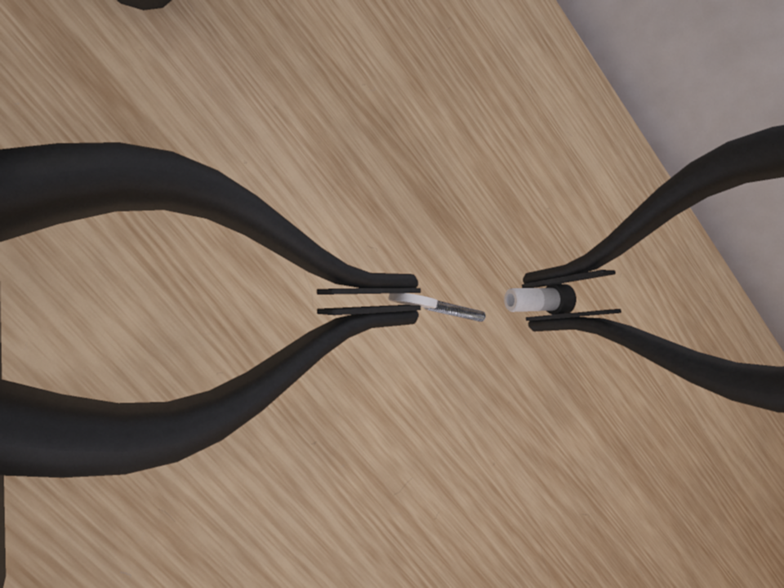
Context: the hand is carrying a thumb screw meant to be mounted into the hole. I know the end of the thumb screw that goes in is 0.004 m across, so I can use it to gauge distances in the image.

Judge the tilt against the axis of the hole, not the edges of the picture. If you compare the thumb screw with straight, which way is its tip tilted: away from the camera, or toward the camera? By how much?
Away from the camera, 14 degrees

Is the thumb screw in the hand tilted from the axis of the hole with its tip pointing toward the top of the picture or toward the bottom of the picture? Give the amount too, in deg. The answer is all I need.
down, 11 degrees

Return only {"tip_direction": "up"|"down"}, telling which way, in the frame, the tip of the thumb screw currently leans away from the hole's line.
{"tip_direction": "down"}
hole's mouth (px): [510, 300]
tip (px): [482, 316]
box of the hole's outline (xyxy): [506, 293, 514, 306]
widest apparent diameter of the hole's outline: 14 px
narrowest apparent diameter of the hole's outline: 8 px
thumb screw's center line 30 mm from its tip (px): [411, 300]
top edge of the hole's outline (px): [510, 293]
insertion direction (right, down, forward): [0.96, -0.01, 0.29]
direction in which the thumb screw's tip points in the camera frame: [0.85, 0.20, 0.49]
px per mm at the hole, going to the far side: 1.7
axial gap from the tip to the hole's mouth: 11.4 mm
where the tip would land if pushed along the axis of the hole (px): [510, 315]
